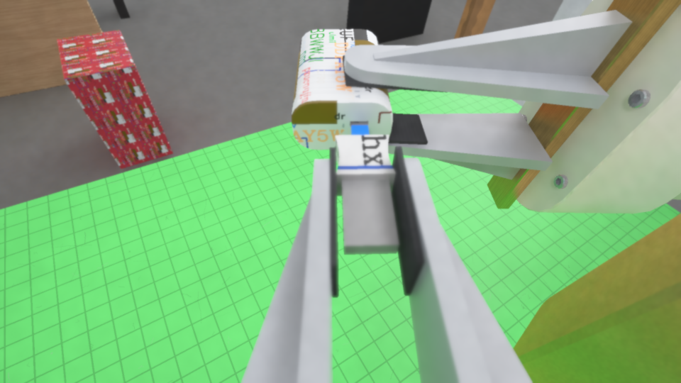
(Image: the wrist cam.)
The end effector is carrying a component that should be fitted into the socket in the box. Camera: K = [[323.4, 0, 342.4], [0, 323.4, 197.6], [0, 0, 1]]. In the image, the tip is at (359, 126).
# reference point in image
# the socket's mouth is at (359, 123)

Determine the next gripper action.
It's lined up and straight, so push it straight in.

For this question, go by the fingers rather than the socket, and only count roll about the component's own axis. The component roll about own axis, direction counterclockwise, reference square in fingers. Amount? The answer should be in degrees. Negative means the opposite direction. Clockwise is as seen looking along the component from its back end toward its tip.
0
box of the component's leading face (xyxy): [351, 125, 368, 128]
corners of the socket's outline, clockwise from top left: (350, 121), (368, 121), (368, 126), (350, 126)
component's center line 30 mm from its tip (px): (367, 211)
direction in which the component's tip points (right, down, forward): [-0.03, -0.78, 0.62]
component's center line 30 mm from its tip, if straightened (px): (367, 211)
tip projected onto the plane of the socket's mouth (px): (359, 123)
